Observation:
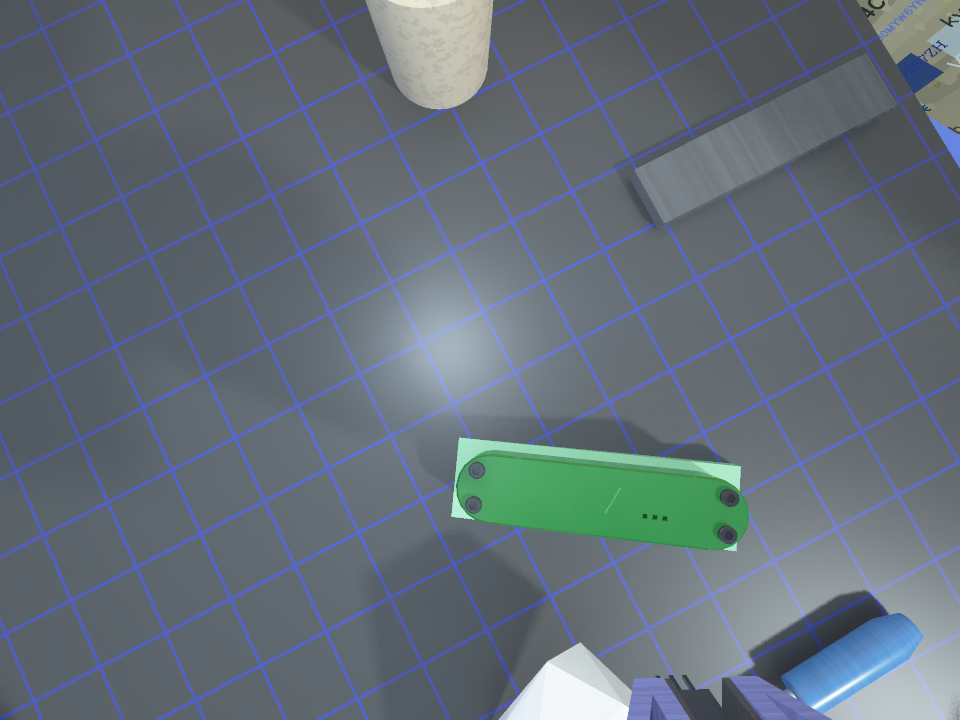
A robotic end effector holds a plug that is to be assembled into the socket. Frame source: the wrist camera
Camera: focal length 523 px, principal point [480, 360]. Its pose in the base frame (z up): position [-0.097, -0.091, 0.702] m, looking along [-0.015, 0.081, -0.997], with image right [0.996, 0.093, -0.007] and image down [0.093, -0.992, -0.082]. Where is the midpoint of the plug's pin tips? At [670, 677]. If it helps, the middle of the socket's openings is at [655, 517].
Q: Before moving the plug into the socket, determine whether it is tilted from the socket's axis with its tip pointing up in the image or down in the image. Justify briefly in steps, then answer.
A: Tip at [670, 677]
10 mm back along its center line: [694, 714]
If it were straight, that would be at [685, 707]
The difference has a component of 7.8 px down in the image
At about 6.29 px/mm, that's 7.8 / 6.29 = 1.2 mm
Its tail end leans asin(1.2 / 10) = 7° that way, so its tip points up in the image
=> Up

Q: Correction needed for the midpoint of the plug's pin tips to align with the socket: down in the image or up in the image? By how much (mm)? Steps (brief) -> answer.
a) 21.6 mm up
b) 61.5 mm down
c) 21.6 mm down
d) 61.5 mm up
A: Tip at [670, 677], socket at [655, 517]
Gap along the axis ≈ 38.3 mm
Pushed straight in, it lands at [633, 602]
Its miss has a component of 85.4 px down in the image
Scale that way ≈ 3.95 px/mm
Offset = 85.4 / 3.95 = 21.6 mm
=> a

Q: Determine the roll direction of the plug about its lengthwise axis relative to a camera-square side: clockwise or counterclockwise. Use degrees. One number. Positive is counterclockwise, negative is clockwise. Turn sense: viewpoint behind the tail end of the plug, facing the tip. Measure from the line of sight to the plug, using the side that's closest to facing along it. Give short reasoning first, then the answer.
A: Across its tip, its midline runs from [655, 677] to [686, 676]
Square to the camera, that would run from [657, 685] to [683, 668]
So it's rolled about 31° clockwise
=> -31

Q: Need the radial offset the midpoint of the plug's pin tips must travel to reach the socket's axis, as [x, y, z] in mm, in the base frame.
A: [3.9, 22.1, 0.4]

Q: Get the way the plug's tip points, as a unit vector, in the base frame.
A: [-0.05, 0.11, -0.99]

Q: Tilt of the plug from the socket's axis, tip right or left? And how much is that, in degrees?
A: 8° left

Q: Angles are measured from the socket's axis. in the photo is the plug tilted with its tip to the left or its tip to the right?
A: left

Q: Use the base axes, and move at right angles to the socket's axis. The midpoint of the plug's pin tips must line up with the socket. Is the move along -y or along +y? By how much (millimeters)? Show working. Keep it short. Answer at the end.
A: Move right ≈ 6.0 mm, along [0.99, 0.09, 0.10]
Move down in the image ≈ -21.6 mm, along [0.09, -1.00, 0.01]
y: 6.0 × 0.09 + -21.6 × -1.0 = 22.1 mm
=> 22.1 mm +y

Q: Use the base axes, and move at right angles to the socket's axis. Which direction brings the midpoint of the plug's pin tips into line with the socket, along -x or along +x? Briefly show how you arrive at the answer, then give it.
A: Move right ≈ 6.0 mm, along [0.99, 0.09, 0.10]
Move down in the image ≈ -21.6 mm, along [0.09, -1.00, 0.01]
x: 6.0 × 0.99 + -21.6 × 0.09 = 4.0 mm
=> +x

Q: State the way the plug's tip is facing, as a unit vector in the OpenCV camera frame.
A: [-0.03, -0.03, 1.00]

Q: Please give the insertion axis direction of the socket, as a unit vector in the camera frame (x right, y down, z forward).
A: [0.11, 0.09, 0.99]
